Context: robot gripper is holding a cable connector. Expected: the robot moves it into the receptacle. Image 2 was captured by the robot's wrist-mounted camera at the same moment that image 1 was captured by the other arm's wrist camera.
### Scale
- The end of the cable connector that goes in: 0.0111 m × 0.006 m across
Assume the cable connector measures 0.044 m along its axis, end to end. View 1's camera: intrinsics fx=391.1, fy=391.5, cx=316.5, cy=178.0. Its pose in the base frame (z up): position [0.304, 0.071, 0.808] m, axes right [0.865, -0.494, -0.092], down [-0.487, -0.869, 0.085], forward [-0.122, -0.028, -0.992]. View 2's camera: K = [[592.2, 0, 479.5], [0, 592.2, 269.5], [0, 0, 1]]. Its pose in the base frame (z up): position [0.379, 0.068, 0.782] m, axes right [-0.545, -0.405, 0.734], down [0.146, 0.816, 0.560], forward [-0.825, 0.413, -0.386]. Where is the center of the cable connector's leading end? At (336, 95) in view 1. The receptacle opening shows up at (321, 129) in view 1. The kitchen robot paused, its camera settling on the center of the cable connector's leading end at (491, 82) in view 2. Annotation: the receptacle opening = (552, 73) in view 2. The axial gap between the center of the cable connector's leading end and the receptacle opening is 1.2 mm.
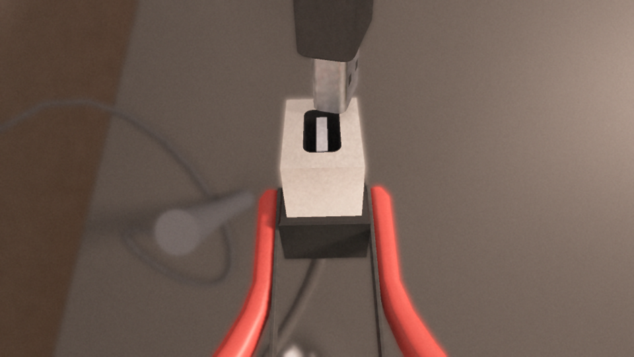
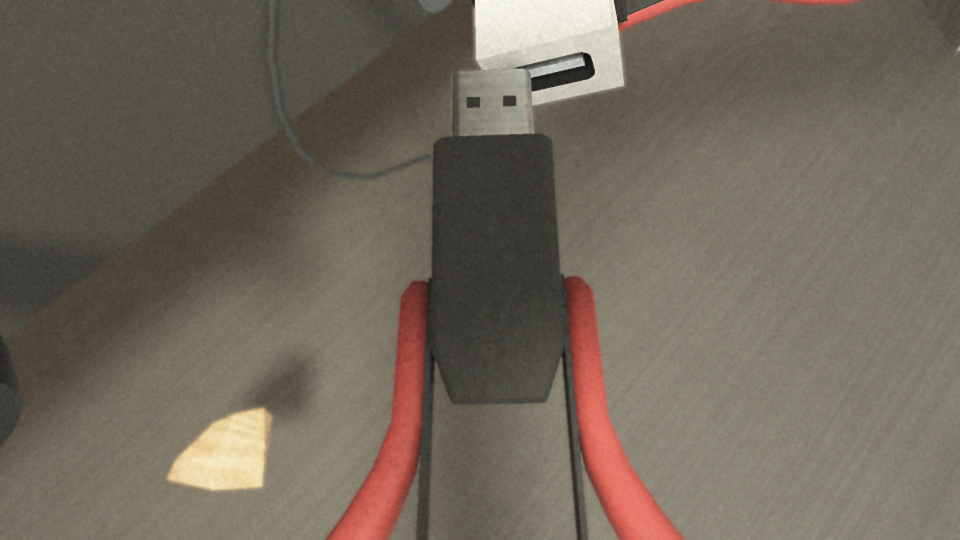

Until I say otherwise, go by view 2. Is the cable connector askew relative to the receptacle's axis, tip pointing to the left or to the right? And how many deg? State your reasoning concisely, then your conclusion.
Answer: Tip at (491, 82)
30 mm back along its center line: (496, 284)
If it were straight, that would be at (496, 284)
The difference has a component of 0.1 px to the right
At about 7.97 px/mm, that's 0.1 / 7.97 = 0.0 mm
Its tail end leans asin(0.0 / 30) = 0° that way
Answer: 0°
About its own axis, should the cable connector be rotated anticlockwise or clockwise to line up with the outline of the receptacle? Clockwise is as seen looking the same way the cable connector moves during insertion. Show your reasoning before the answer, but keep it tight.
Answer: Across its tip, its midline runs from (452, 83) to (530, 80)
Matched to the receptacle, that would run from (454, 90) to (529, 73)
So it's rolled about 17° clockwise
Answer: Anticlockwise
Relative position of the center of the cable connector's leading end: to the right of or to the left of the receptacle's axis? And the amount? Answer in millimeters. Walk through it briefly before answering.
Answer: Tip at (491, 82), receptacle at (552, 73)
Gap along the axis ≈ 1.2 mm
Pushed straight in, it lands at (490, 75)
Its miss has a component of 62.0 px to the left
Scale that way ≈ 7.08 px/mm
Offset = 62.0 / 7.08 = 8.8 mm
Answer: Left, 8.8 mm
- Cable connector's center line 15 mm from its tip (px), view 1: (336, 13)
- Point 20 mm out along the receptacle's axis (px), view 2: (561, 202)
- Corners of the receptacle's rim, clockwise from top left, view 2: (507, 69), (589, 49), (597, 77), (520, 94)
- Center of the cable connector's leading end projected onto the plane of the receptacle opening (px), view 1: (336, 100)
